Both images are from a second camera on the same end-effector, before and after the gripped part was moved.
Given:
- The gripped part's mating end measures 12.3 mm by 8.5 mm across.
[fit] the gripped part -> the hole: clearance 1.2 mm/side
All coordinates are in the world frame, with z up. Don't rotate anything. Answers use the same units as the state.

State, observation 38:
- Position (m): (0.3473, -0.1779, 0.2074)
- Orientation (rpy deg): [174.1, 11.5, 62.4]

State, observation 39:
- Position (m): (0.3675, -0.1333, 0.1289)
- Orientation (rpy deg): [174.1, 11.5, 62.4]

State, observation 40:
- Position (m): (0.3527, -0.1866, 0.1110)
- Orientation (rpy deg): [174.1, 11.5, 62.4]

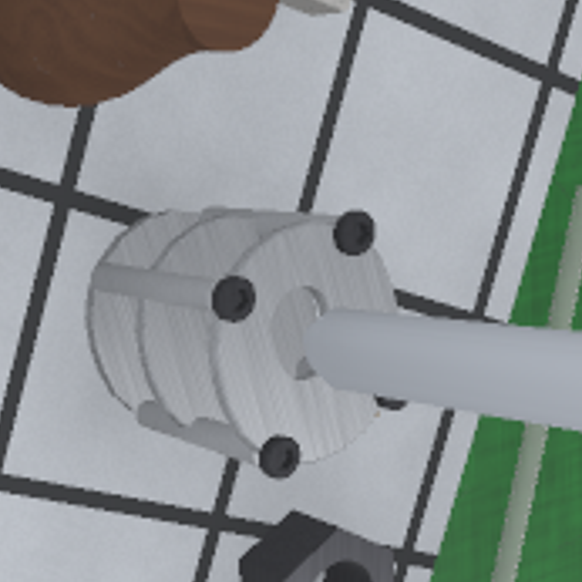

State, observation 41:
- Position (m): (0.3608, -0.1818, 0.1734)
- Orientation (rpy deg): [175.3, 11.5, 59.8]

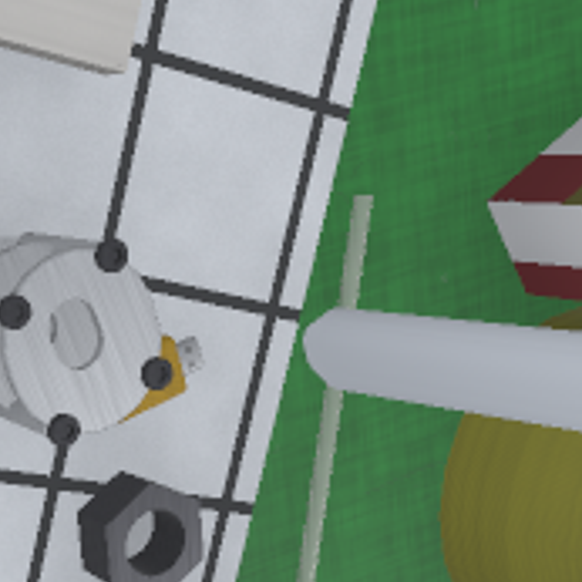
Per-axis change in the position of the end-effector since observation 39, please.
(-0.0067, -0.0485, 0.0445)

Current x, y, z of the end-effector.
(0.3608, -0.1818, 0.1734)

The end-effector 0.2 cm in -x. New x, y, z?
(0.3588, -0.1818, 0.1734)
